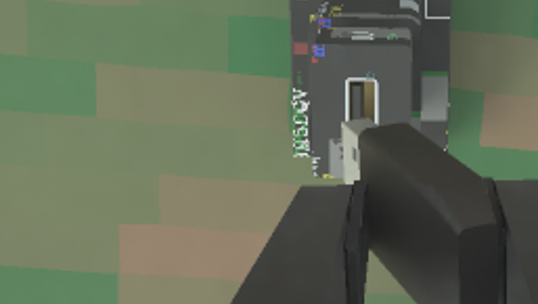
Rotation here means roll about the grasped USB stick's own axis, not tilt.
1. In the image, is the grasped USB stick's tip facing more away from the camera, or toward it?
Away
